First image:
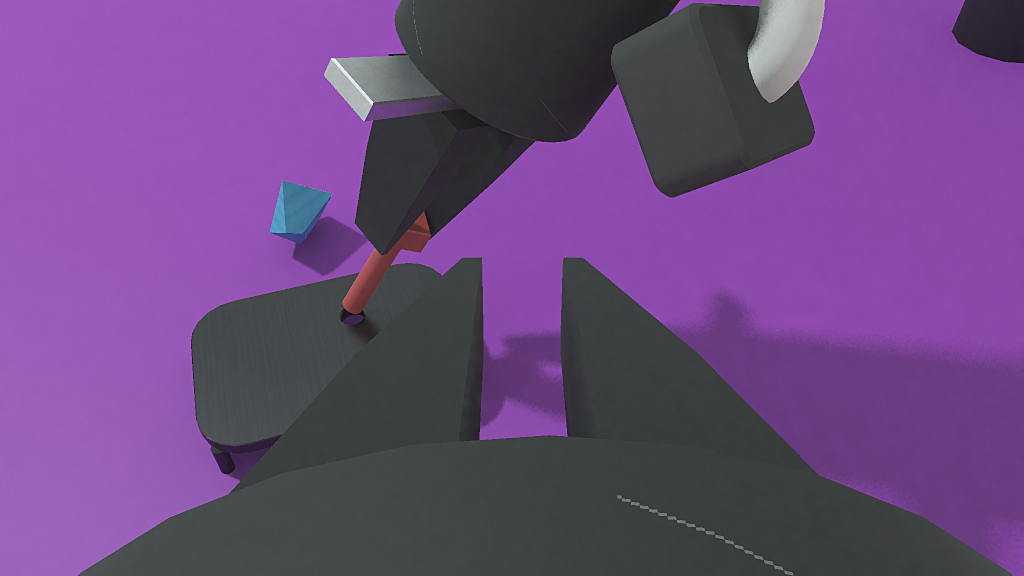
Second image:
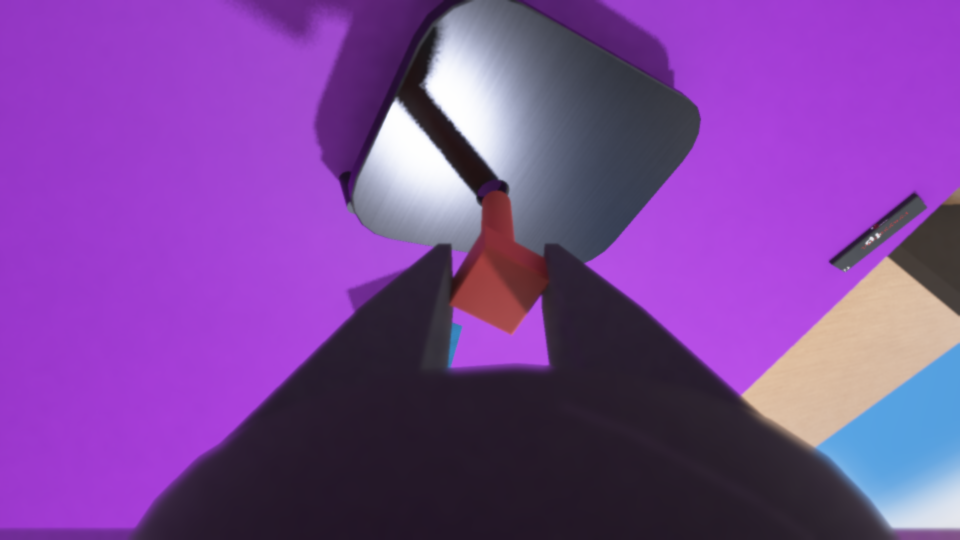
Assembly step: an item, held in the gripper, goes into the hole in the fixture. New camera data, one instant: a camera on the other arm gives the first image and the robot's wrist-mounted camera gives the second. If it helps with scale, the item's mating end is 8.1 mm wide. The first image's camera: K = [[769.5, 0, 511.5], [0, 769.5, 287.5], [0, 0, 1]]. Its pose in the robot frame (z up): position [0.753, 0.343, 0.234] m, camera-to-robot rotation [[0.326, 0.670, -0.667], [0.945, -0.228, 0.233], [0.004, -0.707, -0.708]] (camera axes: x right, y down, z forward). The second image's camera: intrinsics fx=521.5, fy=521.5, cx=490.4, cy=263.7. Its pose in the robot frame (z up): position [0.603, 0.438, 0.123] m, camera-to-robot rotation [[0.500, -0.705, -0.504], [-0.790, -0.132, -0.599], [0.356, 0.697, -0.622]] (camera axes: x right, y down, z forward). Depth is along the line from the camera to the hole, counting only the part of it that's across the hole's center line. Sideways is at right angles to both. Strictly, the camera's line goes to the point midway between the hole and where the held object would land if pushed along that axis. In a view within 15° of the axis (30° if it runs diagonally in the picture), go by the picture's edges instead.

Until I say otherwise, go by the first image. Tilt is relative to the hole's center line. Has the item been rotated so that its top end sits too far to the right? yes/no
yes
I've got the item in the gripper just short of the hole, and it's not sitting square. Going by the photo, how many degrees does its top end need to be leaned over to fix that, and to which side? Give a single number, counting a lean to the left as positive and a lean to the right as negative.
29°
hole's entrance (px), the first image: [352, 314]
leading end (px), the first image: [352, 305]
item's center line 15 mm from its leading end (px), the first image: [368, 280]
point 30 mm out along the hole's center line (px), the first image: [340, 257]
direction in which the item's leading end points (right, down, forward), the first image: [-0.50, 0.63, 0.60]
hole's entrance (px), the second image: [492, 194]
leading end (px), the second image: [496, 204]
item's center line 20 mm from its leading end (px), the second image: [497, 232]
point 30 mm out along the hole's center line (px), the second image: [536, 268]
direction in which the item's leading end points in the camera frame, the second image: [0.00, -0.44, 0.90]
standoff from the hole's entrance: 4.7 mm
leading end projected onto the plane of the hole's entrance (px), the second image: [490, 194]
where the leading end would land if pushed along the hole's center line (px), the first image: [354, 313]
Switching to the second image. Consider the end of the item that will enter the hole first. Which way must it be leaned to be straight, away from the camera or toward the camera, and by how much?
Toward the camera, 29°
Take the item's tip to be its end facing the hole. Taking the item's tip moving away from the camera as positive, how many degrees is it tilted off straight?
29°
